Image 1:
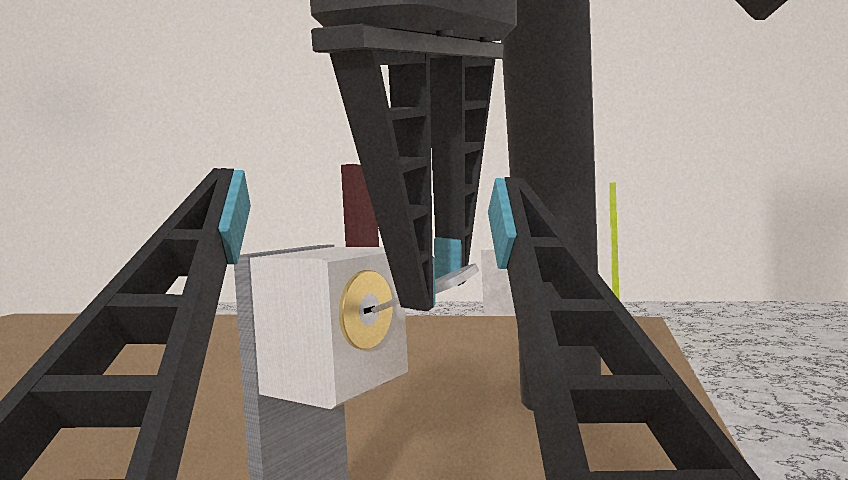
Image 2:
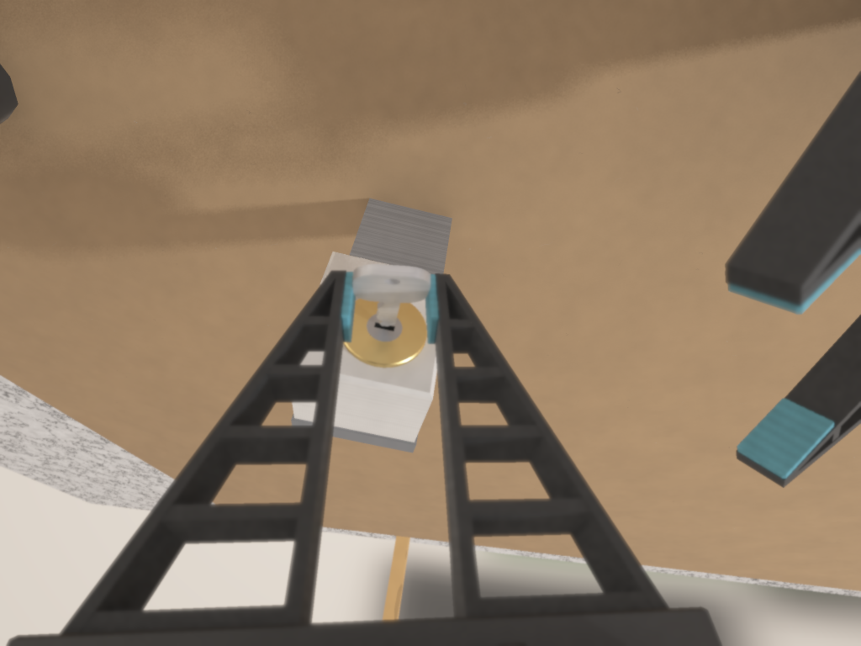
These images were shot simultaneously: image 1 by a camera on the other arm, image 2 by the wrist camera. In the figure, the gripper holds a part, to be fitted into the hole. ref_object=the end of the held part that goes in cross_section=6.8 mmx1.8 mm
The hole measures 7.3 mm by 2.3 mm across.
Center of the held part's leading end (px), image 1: [373, 310]
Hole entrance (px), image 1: [369, 309]
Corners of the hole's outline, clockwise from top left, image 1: [363, 308], [375, 305], [375, 310], [363, 314]
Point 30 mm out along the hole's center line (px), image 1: [432, 314]
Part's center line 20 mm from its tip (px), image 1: [410, 295]
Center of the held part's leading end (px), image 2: [385, 323]
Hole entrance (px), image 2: [384, 326]
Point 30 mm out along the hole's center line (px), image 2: [394, 270]
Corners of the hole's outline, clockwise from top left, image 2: [375, 322], [395, 326], [393, 331], [374, 327]
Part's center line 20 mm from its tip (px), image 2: [387, 305]
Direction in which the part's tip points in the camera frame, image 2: [-0.14, 0.28, 0.95]
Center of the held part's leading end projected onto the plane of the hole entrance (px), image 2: [384, 326]
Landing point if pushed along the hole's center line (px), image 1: [369, 309]
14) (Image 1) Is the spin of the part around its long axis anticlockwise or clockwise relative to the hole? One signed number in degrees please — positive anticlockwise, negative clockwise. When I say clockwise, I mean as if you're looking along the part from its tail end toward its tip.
11
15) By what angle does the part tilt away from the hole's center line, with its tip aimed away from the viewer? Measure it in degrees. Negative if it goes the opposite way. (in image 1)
5
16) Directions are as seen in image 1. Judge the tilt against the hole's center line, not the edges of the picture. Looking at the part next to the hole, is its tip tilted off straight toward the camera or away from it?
Its tip is tilted off away from the camera.
